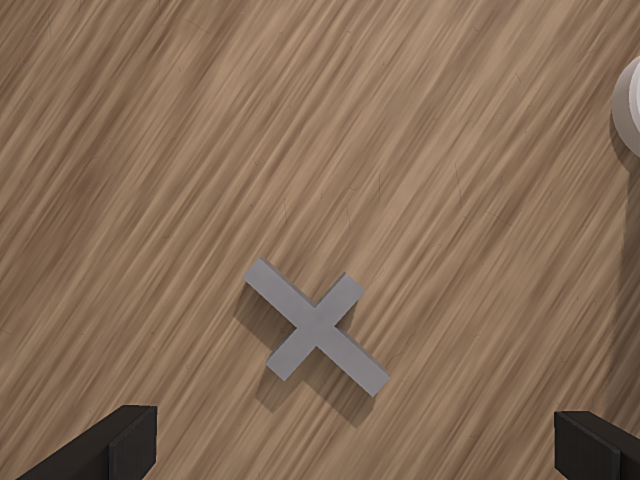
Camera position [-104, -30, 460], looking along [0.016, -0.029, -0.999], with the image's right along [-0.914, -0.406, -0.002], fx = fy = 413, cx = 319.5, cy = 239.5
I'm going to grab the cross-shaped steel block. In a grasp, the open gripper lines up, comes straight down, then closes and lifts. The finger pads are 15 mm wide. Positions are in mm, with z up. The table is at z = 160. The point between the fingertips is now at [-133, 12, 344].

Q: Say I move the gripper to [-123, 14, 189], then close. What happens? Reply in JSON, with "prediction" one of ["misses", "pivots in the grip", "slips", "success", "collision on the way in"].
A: {"prediction": "misses"}
